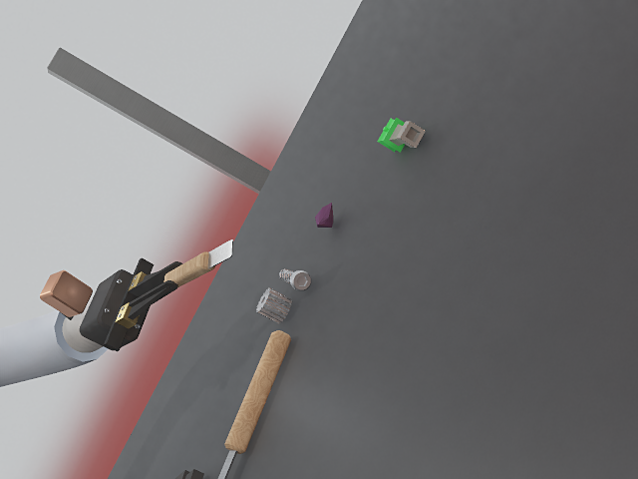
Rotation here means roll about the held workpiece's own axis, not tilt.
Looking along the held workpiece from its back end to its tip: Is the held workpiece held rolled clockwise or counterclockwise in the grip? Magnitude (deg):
Clockwise, 18°
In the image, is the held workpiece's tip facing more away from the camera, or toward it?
Toward
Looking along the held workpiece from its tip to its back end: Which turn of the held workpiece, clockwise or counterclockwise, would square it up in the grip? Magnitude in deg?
Clockwise, 18°
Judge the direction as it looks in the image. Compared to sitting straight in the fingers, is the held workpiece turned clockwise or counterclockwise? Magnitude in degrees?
Counterclockwise, 18°
